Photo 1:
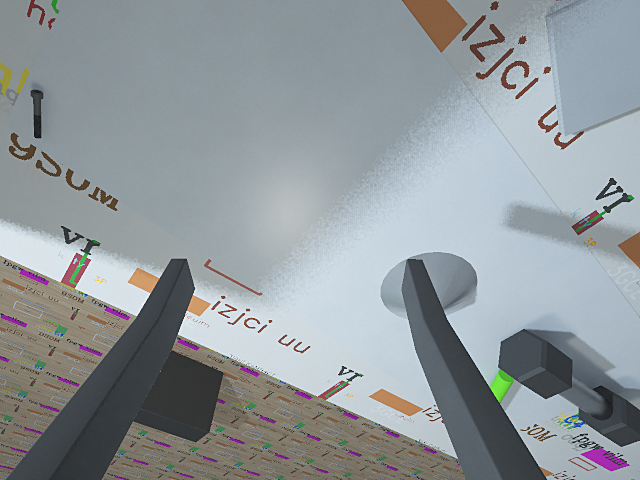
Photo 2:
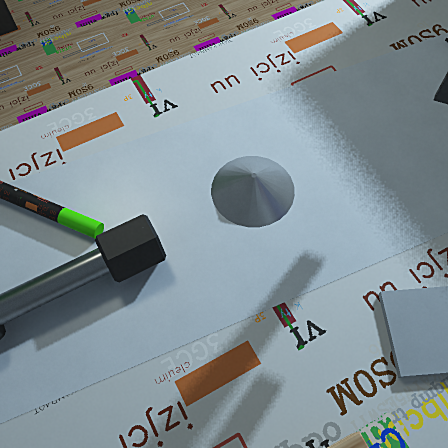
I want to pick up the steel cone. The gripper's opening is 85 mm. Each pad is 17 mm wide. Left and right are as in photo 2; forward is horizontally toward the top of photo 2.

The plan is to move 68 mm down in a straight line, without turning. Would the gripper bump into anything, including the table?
No.
